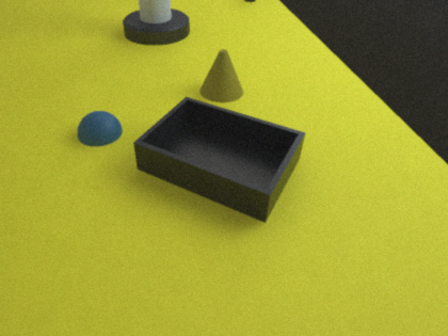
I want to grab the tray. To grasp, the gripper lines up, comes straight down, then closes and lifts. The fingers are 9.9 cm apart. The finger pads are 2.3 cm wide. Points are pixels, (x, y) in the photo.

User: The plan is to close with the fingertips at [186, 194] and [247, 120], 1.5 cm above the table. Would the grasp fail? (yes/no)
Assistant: no
